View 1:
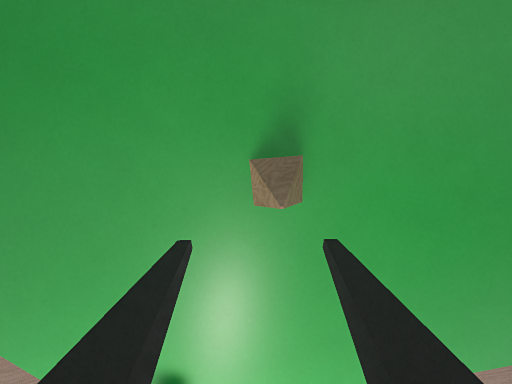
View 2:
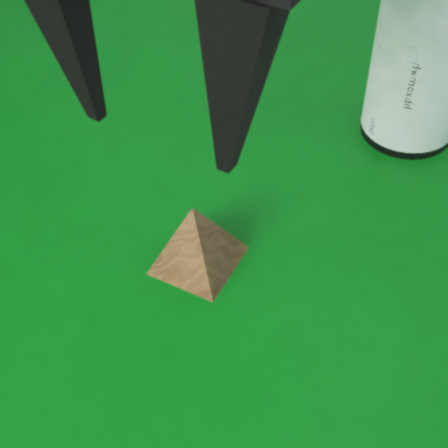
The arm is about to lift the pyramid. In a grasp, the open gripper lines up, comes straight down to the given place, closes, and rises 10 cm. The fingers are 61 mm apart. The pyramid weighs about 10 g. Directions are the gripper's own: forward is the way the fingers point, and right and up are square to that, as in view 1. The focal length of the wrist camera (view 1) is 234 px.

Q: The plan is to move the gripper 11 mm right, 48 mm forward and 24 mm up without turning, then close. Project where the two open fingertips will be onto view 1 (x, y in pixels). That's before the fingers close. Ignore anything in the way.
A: (223, 159) and (325, 158)

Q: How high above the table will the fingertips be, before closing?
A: 21 mm

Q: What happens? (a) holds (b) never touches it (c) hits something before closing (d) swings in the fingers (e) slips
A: b

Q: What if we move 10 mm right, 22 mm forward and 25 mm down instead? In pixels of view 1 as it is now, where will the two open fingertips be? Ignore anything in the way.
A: (223, 253) and (325, 252)

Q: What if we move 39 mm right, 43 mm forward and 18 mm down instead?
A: (270, 221) and (362, 221)

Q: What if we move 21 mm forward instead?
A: (201, 218) and (314, 218)

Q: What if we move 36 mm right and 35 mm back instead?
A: (274, 311) and (458, 310)

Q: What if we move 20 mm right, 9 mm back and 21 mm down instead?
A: (235, 290) and (365, 289)

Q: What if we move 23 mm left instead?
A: (141, 244) and (272, 243)

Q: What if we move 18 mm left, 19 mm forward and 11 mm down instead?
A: (171, 235) and (280, 235)

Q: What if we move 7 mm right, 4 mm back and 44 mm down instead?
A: (214, 313) and (327, 312)
